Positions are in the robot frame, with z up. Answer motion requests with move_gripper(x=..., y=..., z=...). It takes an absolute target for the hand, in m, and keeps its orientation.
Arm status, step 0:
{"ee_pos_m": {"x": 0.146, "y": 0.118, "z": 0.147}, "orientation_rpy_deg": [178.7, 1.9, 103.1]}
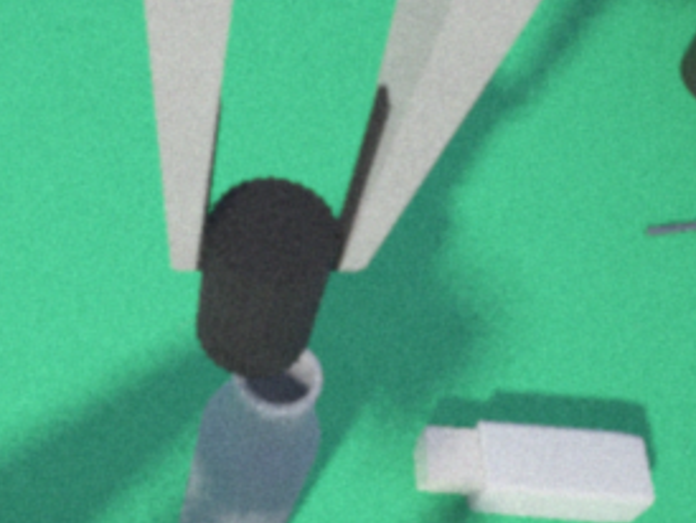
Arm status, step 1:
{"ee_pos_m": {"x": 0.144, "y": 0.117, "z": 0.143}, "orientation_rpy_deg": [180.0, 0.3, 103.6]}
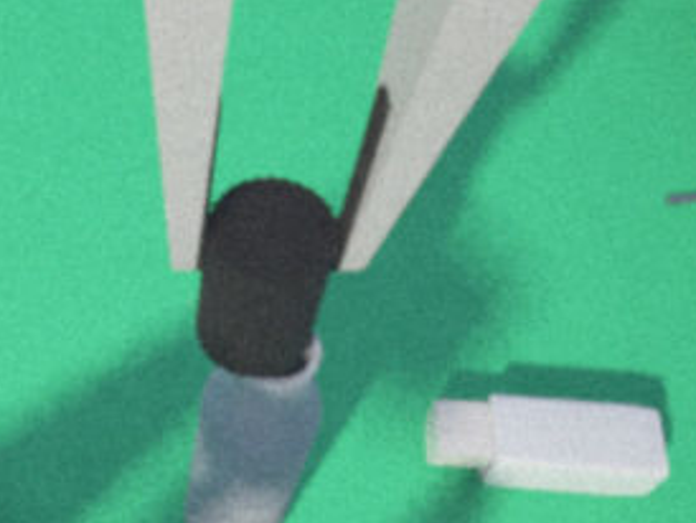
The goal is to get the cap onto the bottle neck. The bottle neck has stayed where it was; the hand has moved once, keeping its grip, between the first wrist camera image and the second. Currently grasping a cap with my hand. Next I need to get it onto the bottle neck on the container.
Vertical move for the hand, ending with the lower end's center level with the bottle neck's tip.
move_gripper(x=0.144, y=0.117, z=0.140)

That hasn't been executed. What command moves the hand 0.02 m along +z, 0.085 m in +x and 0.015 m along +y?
move_gripper(x=0.229, y=0.132, z=0.163)
